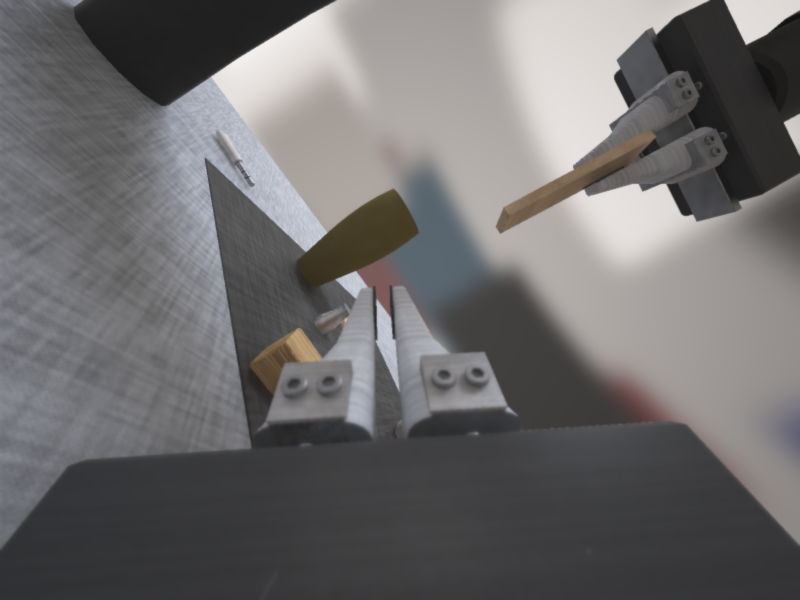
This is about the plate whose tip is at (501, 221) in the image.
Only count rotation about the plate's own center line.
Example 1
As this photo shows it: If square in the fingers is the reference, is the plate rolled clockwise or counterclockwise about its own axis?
counterclockwise
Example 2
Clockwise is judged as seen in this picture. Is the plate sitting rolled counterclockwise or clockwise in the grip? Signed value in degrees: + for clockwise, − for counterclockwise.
-15
